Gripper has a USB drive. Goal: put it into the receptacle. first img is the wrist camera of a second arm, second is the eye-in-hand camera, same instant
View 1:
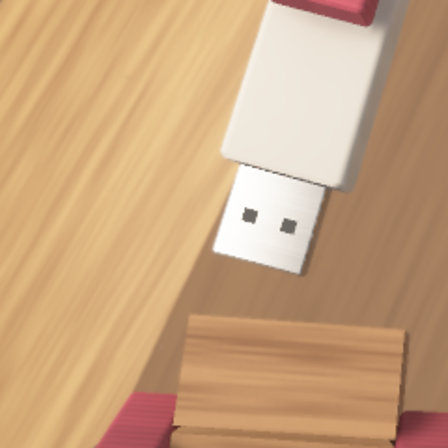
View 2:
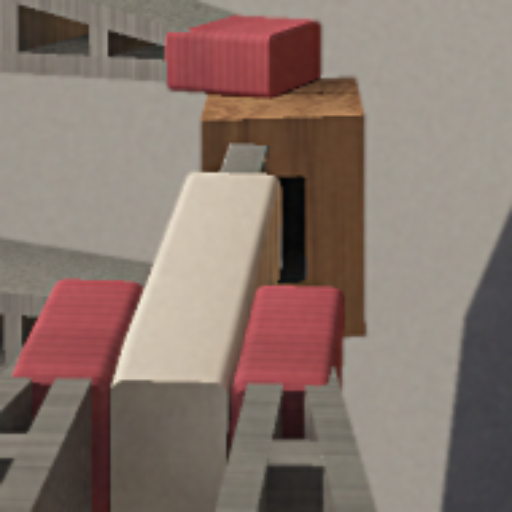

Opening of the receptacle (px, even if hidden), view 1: (307, 325)
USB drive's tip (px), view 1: (260, 264)
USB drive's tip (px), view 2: (248, 192)
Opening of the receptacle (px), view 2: (283, 229)
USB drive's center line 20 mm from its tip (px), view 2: (221, 285)
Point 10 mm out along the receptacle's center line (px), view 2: (283, 256)
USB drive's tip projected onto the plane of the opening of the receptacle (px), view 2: (249, 176)
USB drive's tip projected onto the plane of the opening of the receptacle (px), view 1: (252, 320)
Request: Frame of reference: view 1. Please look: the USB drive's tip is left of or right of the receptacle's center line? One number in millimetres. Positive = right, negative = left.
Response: -7.1
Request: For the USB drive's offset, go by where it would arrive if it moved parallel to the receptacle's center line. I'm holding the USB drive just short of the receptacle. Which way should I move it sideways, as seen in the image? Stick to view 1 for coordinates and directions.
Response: Right.
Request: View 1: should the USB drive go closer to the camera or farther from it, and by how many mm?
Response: farther from the camera, 2.8 mm
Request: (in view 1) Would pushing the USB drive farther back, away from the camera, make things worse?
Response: No
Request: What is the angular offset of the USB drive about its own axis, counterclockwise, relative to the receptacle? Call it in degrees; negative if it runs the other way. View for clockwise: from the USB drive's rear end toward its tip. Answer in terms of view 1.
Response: -2
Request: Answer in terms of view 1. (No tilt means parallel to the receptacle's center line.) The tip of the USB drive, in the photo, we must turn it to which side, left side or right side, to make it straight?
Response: right
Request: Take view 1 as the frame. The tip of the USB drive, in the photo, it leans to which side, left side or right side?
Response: left
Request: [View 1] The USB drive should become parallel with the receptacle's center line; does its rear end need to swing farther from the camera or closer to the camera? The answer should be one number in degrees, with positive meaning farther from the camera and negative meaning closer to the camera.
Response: 8
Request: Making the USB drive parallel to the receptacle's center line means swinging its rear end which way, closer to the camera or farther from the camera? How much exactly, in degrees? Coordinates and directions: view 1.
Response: 8° farther
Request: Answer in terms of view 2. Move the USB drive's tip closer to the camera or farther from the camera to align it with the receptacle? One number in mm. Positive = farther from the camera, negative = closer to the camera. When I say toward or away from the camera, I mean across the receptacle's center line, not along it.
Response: 6.3
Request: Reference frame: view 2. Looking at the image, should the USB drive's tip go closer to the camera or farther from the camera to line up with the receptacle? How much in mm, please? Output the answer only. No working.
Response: 6.3 mm farther
